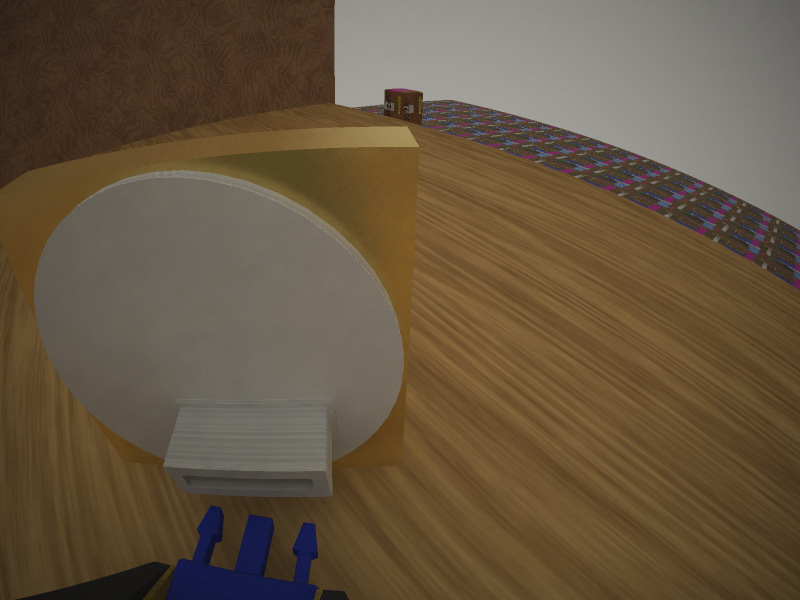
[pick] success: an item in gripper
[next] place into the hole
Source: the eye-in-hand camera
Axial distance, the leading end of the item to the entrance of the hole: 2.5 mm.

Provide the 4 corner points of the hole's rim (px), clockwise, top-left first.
(181, 475), (312, 478), (315, 490), (189, 486)
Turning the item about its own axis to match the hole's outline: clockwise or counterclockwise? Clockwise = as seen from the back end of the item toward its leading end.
counterclockwise
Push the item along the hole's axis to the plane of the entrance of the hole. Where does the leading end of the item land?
(262, 512)
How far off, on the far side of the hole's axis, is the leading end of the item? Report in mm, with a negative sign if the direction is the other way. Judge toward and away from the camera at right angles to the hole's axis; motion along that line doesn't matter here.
17
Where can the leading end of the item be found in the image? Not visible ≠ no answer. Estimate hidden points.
(262, 520)
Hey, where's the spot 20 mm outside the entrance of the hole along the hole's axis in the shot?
(239, 552)
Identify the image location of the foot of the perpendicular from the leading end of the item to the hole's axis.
(245, 492)
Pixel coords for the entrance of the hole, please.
(246, 484)
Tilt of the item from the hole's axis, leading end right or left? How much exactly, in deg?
right, 8°
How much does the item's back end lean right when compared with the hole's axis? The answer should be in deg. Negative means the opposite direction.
-8
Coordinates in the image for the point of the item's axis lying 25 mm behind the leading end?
(244, 594)
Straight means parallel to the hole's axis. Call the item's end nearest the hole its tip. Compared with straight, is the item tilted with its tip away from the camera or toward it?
It's tilted with its tip away from the camera.
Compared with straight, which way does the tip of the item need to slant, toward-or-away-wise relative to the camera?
Toward the camera
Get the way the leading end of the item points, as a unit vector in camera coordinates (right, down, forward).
[0.00, -0.48, 0.88]
